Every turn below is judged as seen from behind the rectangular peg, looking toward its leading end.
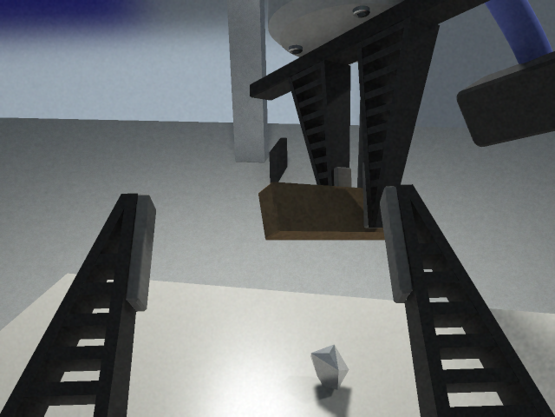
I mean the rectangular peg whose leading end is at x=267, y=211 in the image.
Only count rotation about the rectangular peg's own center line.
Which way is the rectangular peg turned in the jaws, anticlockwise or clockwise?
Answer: Clockwise
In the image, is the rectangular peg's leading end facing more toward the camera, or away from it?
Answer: Toward
